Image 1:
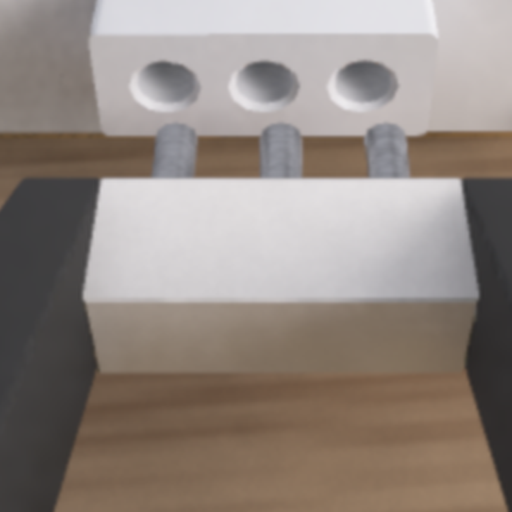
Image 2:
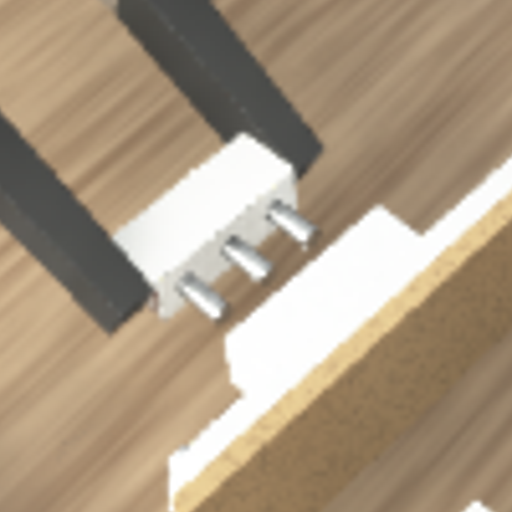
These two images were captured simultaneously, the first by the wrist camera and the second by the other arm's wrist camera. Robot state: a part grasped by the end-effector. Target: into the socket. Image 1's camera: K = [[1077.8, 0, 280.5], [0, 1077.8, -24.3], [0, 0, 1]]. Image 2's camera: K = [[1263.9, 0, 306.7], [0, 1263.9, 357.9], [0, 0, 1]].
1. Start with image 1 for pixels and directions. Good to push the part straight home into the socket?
No. Tilt the part's rear end 2.4° to the near side, pivoting on its leading end. Move the part 2.0 mm left. Then slide it straight in.
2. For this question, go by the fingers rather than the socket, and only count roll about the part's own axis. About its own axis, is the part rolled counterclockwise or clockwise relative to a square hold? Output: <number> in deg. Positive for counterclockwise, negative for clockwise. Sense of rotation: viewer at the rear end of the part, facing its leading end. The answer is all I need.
0.0
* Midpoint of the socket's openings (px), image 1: (264, 86)
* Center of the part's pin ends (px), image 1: (281, 136)
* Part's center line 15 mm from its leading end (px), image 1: (281, 245)
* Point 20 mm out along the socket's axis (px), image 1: (262, 217)
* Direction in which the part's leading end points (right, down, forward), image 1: [0.00, -0.65, 0.76]
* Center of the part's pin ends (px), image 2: (269, 276)
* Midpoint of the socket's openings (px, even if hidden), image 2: (307, 294)
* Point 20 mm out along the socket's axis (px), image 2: (234, 236)
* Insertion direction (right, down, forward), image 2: [0.71, 0.59, -0.38]
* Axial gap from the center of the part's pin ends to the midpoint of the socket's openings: 8.2 mm
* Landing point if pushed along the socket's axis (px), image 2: (299, 301)
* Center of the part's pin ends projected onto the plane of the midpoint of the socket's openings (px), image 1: (280, 87)
